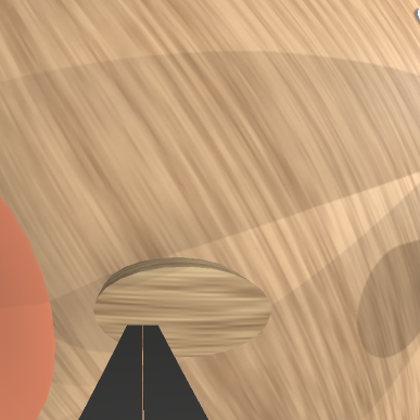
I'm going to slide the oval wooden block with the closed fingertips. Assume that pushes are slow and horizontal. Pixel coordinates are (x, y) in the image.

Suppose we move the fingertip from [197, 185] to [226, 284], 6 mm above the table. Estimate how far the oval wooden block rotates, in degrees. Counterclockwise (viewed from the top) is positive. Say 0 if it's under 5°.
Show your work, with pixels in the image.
In the image, it goes mostly down.
The center of mass is at [181, 305]. Projected to the push's height, it's at [179, 300].
The push's line passes right of the center of mass.
Pushing down, right of the center of mass, turns it clockwise.
Answer: -37
